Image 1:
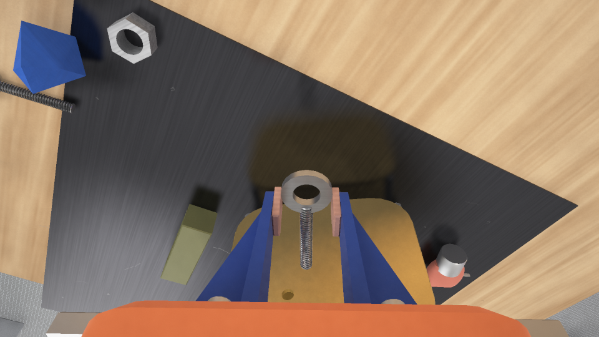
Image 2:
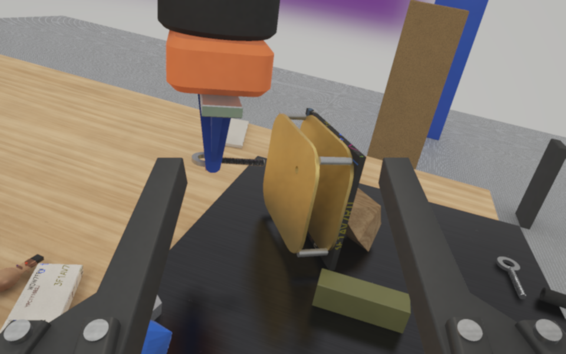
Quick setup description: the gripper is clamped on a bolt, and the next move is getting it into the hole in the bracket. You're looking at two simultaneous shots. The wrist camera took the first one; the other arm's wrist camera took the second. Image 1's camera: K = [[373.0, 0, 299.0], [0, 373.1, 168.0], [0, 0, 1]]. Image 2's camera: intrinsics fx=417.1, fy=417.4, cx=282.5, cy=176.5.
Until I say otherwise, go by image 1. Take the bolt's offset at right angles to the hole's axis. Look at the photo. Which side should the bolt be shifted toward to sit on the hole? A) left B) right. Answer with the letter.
A

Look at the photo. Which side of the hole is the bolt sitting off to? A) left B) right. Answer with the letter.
B

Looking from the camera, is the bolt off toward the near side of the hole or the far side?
Near side

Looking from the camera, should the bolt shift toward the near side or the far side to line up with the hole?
Far side

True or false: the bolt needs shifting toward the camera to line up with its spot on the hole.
False

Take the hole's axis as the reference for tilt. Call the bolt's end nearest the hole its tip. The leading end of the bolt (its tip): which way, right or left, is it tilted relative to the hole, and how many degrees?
Left, 6°
